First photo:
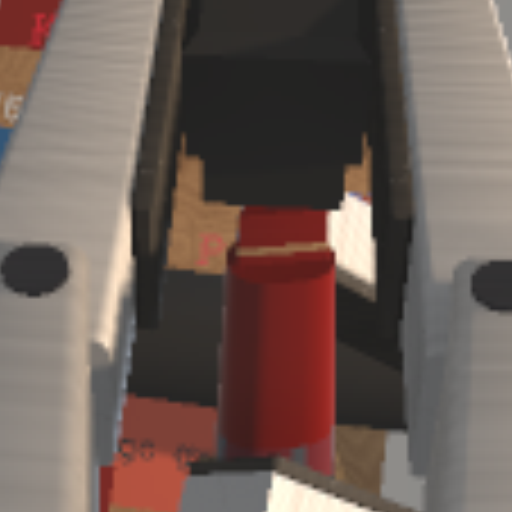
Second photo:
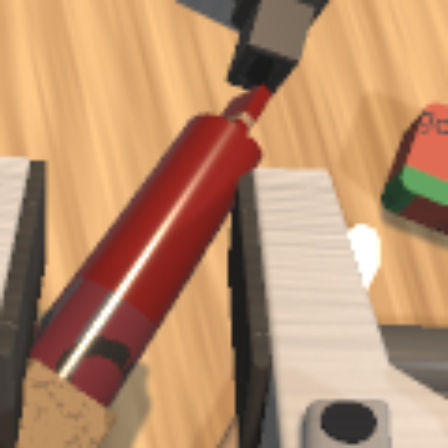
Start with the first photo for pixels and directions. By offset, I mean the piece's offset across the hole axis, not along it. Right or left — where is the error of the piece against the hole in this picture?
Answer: Right
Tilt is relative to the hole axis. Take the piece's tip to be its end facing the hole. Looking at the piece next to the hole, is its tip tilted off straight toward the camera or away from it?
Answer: Its tip is tilted off away from the camera.
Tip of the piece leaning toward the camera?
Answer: No
